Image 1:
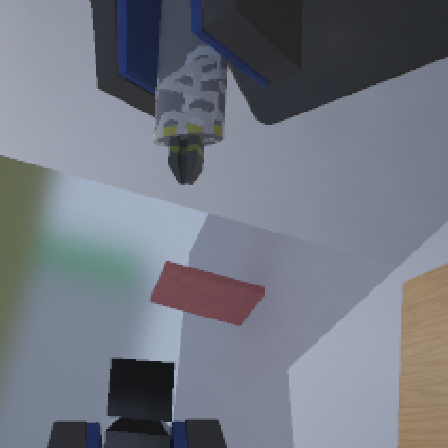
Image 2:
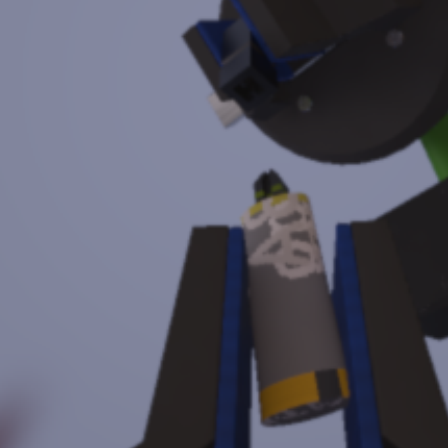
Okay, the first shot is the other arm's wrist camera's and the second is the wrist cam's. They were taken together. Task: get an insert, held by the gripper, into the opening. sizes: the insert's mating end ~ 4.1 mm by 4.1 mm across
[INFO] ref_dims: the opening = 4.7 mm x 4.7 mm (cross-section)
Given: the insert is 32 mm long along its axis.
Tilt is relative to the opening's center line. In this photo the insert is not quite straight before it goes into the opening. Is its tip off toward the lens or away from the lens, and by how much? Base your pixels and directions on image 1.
Away from the lens, 8°
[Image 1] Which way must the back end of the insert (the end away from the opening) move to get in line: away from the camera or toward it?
Away from the camera
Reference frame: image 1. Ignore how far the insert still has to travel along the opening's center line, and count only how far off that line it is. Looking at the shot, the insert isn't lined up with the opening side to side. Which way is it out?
Right
